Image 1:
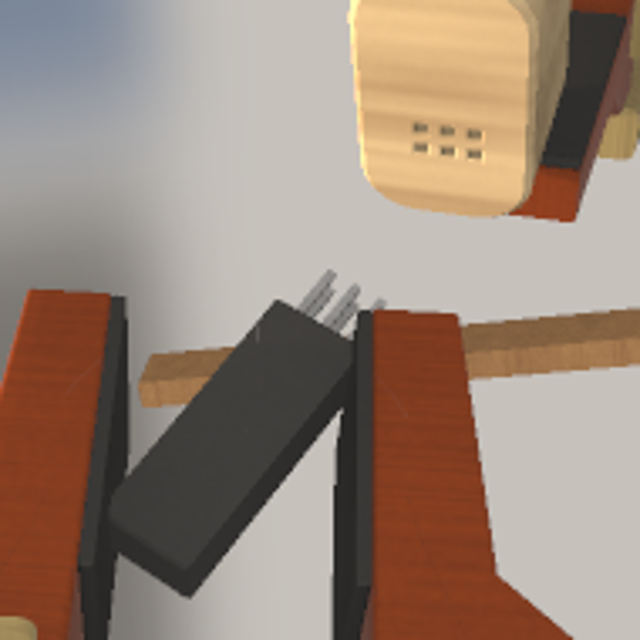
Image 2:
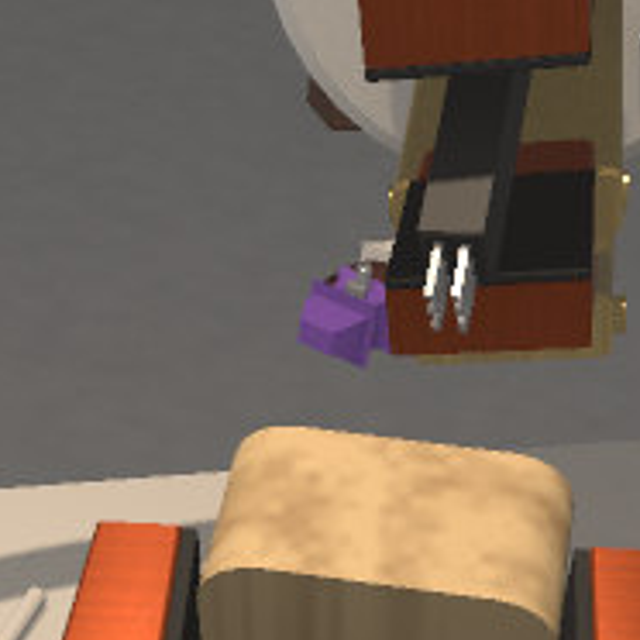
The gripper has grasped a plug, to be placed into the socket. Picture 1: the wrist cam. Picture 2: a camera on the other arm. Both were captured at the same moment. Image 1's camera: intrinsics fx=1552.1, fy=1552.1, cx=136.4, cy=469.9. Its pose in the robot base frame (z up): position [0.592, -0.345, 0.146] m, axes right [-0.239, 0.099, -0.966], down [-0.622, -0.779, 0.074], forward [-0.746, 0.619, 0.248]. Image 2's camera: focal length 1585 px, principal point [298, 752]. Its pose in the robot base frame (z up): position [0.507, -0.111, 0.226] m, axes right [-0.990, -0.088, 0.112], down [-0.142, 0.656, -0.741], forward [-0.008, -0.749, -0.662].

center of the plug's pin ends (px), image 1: [356, 296]
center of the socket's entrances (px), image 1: [447, 142]
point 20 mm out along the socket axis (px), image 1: [391, 303]
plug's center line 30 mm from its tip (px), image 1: [144, 555]
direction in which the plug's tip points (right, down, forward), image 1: [0.60, -0.72, 0.34]
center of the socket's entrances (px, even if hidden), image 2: [449, 513]
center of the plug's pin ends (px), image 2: [446, 313]
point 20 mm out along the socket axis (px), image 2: [476, 354]
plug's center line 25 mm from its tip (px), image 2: [488, 87]
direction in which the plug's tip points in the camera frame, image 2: [-0.19, 0.95, -0.26]
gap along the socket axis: 22.4 mm
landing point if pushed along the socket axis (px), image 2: [413, 490]
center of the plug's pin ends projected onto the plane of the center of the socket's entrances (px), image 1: [422, 113]
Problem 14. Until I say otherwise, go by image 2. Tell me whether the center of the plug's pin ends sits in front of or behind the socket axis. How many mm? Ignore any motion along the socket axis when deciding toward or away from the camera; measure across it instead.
in front, 2.1 mm
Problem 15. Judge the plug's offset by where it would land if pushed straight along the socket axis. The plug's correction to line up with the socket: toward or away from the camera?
Away
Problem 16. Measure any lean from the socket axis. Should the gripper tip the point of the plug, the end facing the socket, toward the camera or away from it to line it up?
Toward the camera
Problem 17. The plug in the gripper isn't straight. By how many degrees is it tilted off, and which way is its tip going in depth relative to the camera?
18°, tip away from the camera
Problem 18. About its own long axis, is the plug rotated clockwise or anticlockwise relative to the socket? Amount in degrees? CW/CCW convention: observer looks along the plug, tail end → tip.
clockwise, 9°
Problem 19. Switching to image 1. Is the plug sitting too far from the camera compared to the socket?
No
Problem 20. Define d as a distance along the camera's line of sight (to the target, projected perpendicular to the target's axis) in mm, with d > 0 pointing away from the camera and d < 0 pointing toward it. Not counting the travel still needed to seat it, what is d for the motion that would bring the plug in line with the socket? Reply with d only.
2.6
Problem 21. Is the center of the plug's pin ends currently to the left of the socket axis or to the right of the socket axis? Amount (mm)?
left, 3.1 mm
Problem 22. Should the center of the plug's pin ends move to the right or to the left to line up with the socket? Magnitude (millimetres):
right, 3.1 mm
